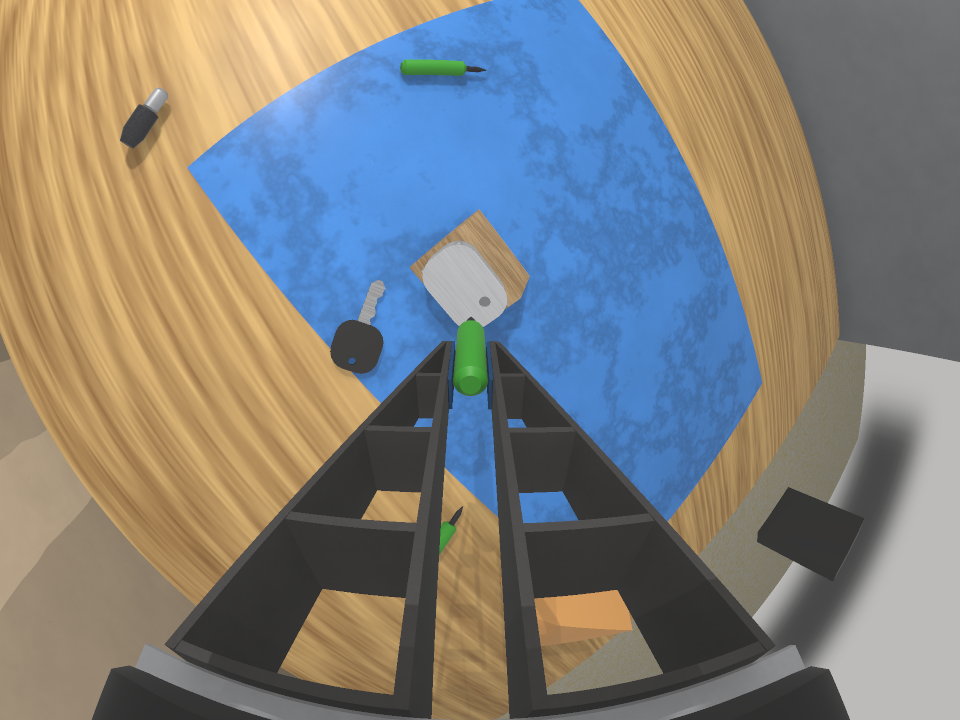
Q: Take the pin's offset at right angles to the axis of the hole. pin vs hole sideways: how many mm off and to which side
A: 6.7 mm, left
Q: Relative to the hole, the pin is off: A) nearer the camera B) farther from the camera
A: A
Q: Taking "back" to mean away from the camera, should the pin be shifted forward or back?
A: back
